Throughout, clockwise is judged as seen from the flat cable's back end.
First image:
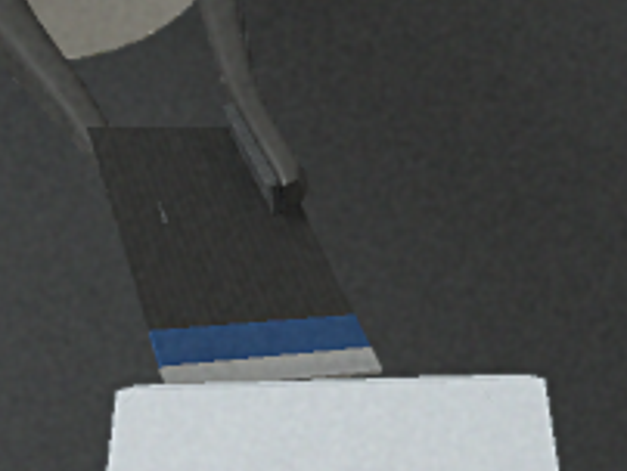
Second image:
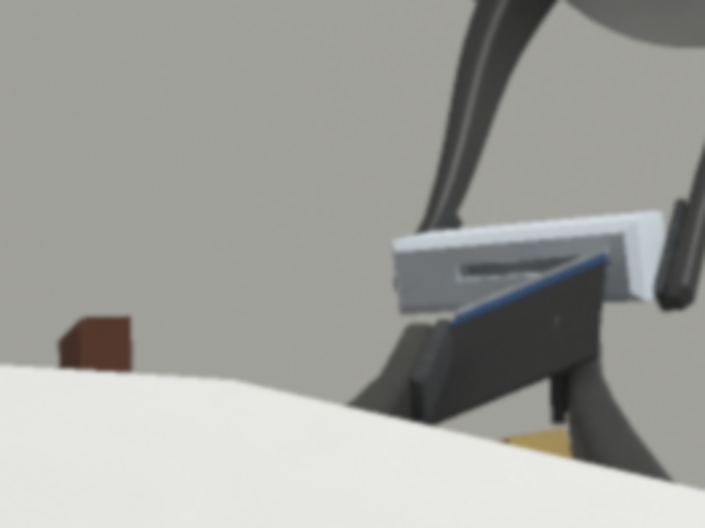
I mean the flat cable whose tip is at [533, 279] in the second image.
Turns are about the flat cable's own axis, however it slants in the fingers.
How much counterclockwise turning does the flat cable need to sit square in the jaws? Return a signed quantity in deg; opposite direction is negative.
-23
